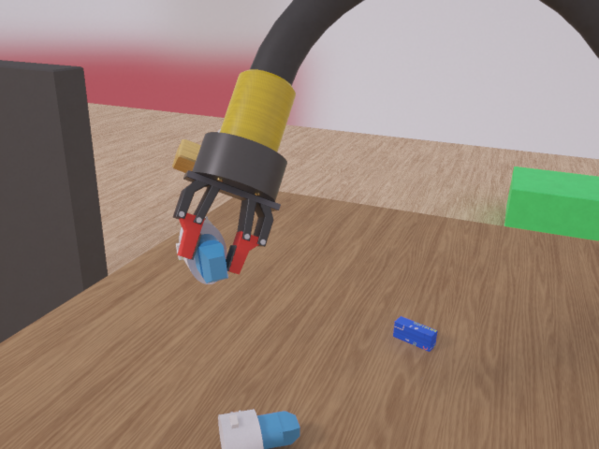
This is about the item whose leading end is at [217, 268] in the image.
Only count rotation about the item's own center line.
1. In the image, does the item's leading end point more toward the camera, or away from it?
Toward
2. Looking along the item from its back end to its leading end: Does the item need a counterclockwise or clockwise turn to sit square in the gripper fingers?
Counterclockwise
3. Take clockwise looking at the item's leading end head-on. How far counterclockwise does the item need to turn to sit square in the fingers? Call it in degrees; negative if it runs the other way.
-29
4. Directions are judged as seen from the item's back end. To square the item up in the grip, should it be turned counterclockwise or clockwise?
Counterclockwise
